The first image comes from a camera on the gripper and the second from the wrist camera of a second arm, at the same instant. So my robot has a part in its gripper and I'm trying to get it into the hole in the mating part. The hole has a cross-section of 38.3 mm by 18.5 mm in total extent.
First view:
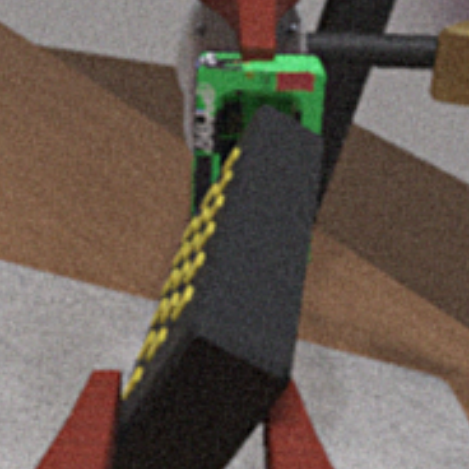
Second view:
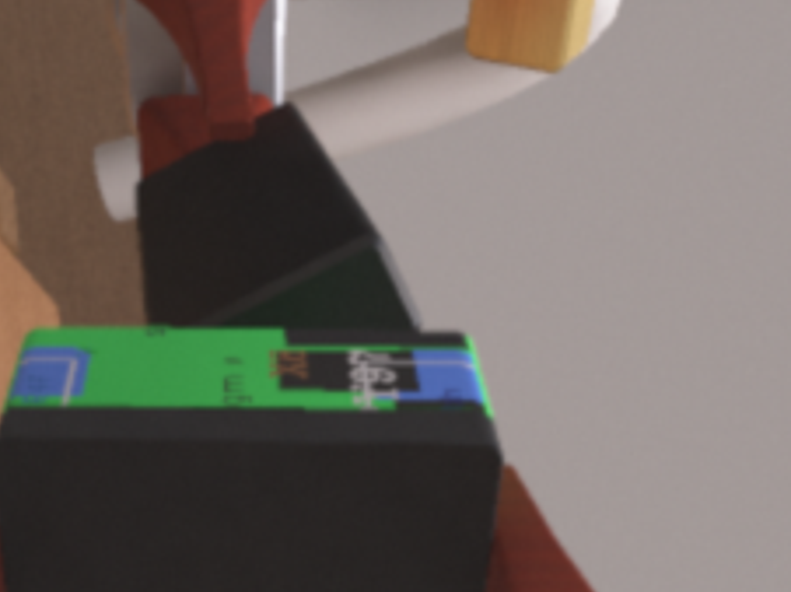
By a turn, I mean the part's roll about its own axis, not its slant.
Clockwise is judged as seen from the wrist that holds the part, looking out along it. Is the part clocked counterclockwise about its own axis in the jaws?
no

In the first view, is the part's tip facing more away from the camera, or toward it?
away
